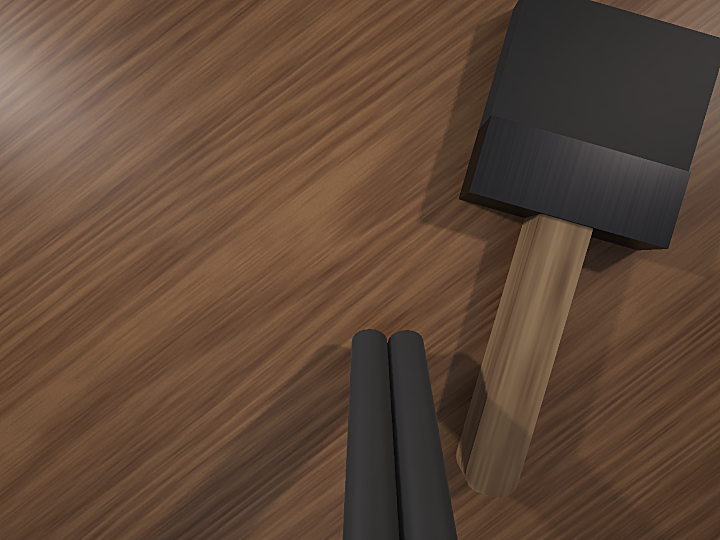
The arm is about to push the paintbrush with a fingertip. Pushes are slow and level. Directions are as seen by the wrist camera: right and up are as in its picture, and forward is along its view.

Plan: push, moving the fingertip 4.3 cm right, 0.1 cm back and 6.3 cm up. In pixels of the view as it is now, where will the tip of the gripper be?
[514, 158]

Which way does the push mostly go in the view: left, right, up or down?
up

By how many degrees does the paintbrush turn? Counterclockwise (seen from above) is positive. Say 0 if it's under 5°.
-11

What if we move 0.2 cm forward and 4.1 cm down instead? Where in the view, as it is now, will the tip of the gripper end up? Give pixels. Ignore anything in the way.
[386, 458]

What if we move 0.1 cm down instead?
[387, 345]

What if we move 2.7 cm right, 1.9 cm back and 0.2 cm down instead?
[484, 362]

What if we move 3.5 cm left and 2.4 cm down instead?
[285, 414]
